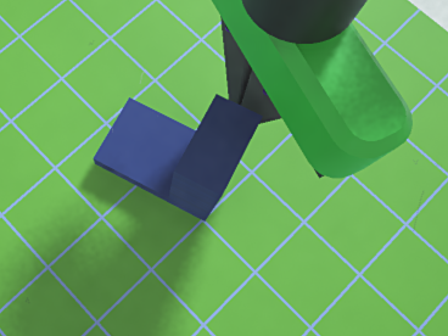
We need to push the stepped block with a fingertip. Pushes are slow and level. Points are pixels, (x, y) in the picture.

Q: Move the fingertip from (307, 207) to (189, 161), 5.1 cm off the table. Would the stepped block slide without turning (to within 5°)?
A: No.
